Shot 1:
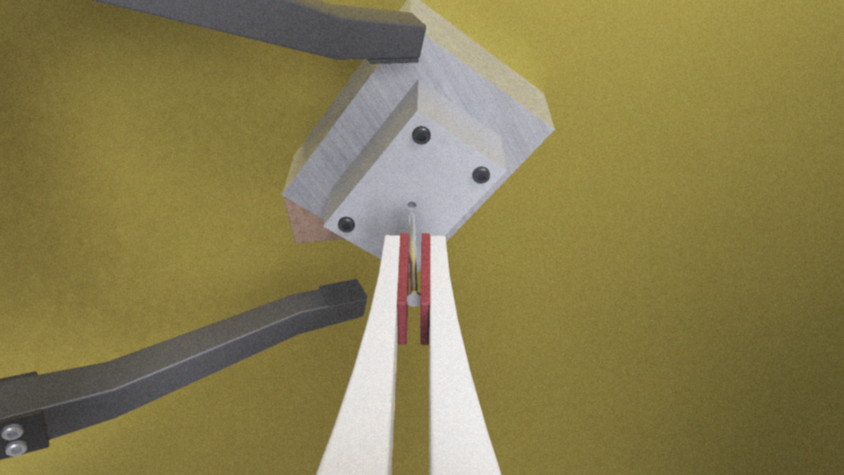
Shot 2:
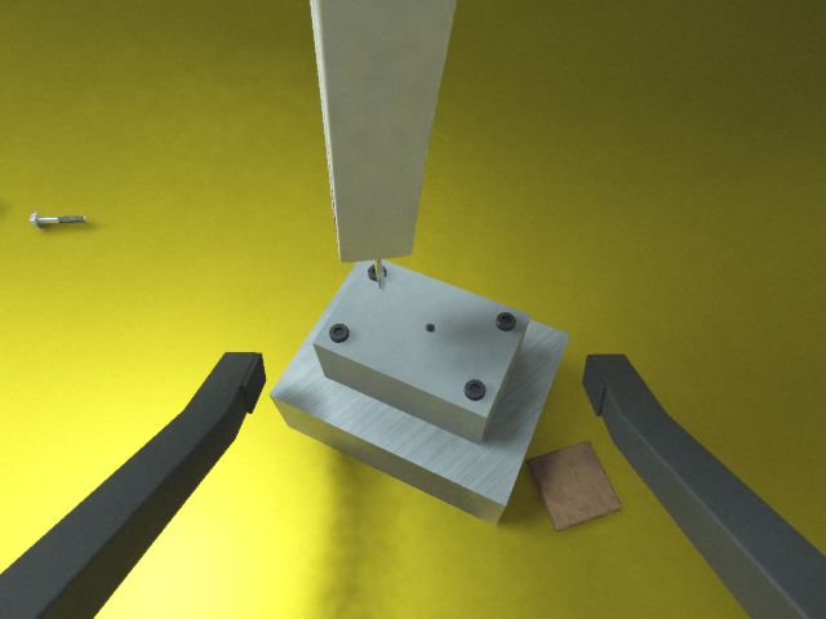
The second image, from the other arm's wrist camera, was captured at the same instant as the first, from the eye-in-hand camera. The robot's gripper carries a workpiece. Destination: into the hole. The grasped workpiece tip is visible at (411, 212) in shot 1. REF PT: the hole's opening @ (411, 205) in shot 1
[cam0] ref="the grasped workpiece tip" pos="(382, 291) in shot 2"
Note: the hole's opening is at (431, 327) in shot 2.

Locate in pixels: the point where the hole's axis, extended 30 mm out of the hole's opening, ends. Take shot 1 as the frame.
(409, 265)
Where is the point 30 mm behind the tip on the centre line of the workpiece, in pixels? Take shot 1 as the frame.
(413, 280)
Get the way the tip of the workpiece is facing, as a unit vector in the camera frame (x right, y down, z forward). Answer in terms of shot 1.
[-0.03, -0.58, 0.81]
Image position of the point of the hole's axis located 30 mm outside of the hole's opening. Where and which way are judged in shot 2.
(431, 262)
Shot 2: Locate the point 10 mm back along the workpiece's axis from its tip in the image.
(378, 265)
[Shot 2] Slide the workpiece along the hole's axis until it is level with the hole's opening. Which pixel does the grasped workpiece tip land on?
(388, 333)
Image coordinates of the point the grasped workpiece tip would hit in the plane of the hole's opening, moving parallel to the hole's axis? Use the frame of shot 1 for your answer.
(413, 173)
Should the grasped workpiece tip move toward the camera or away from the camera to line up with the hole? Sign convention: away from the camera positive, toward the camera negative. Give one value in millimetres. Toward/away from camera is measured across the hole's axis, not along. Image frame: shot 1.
12.0
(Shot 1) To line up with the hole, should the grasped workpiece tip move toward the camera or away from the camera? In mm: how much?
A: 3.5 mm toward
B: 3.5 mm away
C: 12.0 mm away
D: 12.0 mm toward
C
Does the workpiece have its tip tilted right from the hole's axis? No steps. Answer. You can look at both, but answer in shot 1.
No
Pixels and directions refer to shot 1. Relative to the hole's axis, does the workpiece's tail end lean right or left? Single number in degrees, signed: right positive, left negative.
2.1
